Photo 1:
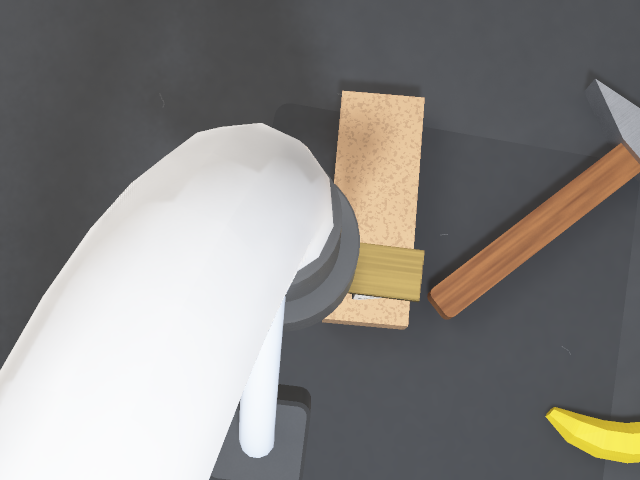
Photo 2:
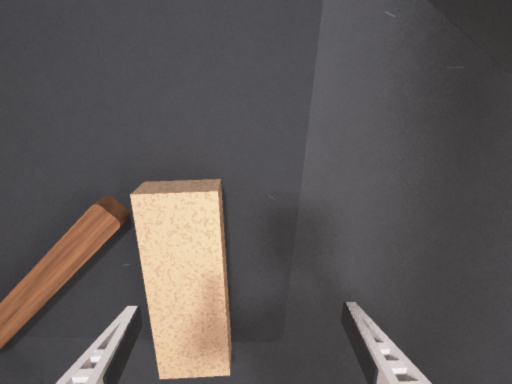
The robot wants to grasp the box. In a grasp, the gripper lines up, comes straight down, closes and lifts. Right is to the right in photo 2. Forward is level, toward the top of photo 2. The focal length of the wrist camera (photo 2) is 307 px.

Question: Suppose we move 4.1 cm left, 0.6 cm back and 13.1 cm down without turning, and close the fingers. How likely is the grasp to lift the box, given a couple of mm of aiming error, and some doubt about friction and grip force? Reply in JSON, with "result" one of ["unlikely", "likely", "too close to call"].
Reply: {"result": "too close to call"}
